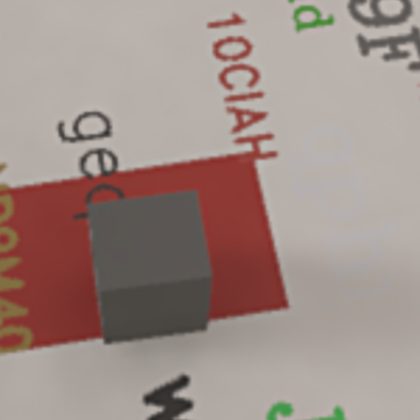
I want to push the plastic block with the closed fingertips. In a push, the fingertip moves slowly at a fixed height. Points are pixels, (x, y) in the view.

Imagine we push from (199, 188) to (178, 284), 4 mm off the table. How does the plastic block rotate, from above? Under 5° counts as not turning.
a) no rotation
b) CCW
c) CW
c
